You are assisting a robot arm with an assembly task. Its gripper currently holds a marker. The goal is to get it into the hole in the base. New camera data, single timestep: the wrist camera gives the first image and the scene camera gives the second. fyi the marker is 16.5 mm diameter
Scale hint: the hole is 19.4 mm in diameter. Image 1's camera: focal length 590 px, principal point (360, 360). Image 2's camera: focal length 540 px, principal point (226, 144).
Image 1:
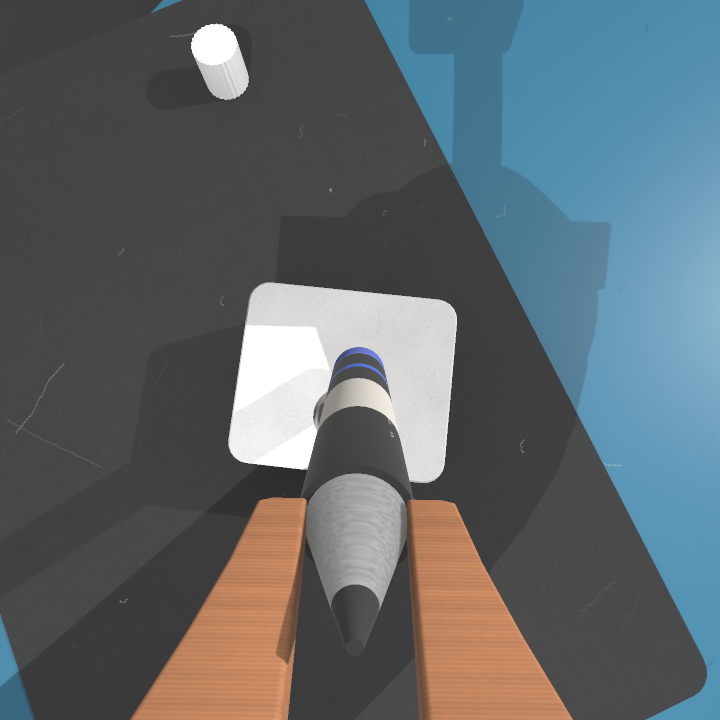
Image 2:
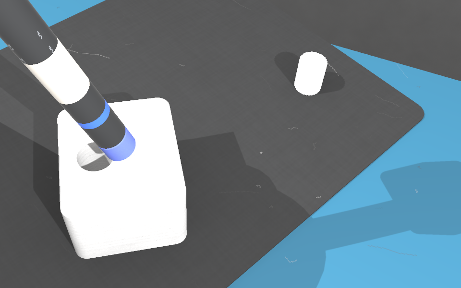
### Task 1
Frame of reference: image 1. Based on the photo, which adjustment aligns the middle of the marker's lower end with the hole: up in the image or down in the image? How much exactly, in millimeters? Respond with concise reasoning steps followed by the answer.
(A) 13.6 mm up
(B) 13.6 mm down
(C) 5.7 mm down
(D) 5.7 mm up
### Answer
Bottom at (358, 371), hole at (341, 416)
Gap along the axis ≈ 9.8 mm
Pushed straight in, it lands at (359, 375)
Its miss has a component of 40.3 px up in the image
Scale that way ≈ 2.96 px/mm
Offset = 40.3 / 2.96 = 13.6 mm
=> B

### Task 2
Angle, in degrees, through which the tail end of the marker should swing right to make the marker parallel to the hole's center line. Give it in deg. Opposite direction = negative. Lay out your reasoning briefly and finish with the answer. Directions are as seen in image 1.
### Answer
Bottom at (358, 371)
50 mm back along its center line: (358, 409)
If it were straight, that would be at (353, 342)
The difference has a component of 4.1 px right
At about 4.19 px/mm, that's 4.1 / 4.19 = 1.0 mm
Its tail end leans asin(1.0 / 50) = 1° that way, so its bottom points left
=> -1

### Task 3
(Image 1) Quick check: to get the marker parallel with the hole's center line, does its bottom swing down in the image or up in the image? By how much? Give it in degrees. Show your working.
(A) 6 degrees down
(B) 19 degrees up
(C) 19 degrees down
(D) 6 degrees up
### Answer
Bottom at (358, 371)
50 mm back along its center line: (358, 409)
If it were straight, that would be at (353, 342)
The difference has a component of 66.1 px down in the image
At about 4.15 px/mm, that's 66.1 / 4.15 = 15.9 mm
Its tail end leans asin(15.9 / 50) = 19° that way, so its bottom points up in the image
=> C
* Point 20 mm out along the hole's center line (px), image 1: (338, 411)
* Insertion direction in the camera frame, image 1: [0.02, 0.16, 0.99]
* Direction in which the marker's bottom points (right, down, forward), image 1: [0.00, -0.16, 0.99]
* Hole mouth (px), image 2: (95, 156)
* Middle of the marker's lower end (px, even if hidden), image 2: (121, 147)
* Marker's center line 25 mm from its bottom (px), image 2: (100, 122)
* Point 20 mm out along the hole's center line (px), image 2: (89, 132)
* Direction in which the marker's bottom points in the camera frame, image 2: [0.25, 0.50, 0.83]
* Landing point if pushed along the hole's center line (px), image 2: (123, 159)

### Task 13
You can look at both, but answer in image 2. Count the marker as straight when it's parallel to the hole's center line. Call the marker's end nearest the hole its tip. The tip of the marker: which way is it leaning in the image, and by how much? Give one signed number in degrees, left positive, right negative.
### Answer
-18°

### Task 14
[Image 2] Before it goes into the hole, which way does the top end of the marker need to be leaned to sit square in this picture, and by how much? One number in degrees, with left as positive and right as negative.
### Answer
-18°
